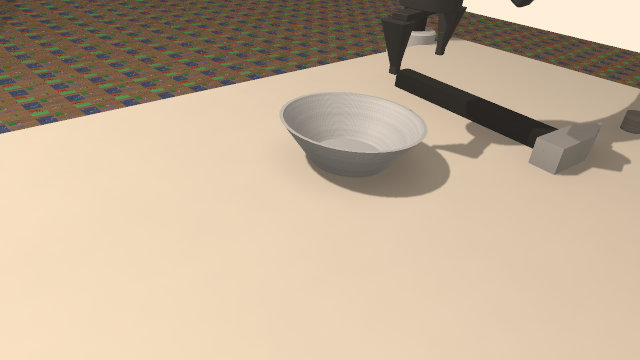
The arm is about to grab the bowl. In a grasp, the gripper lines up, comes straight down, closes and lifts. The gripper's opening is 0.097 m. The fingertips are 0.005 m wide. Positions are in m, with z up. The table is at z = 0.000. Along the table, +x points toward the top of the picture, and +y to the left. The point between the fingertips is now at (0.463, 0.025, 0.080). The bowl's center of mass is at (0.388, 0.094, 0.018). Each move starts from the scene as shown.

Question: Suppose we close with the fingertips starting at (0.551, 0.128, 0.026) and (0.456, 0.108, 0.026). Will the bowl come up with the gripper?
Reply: No

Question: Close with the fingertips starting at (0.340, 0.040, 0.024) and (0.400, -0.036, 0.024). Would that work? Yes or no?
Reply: No

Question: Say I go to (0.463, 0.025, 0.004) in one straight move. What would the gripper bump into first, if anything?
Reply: The bowl
